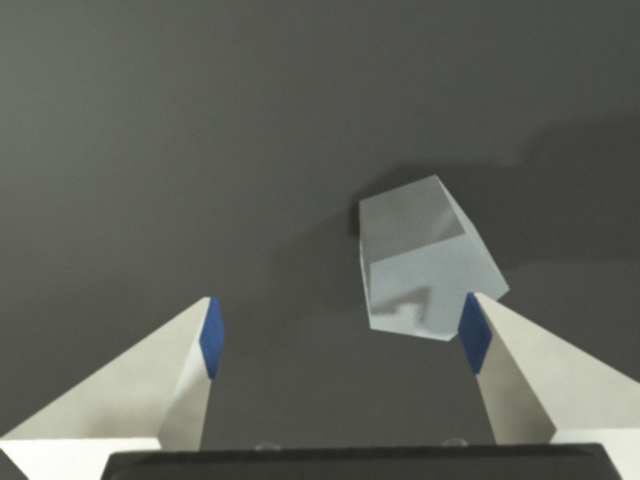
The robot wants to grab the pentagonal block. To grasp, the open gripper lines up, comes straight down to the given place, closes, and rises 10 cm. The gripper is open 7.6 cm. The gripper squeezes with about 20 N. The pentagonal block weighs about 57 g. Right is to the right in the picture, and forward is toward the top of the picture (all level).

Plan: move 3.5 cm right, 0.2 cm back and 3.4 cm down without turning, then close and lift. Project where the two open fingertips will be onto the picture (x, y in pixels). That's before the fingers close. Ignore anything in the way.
(328, 253) and (525, 250)

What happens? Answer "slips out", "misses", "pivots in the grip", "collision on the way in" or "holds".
holds
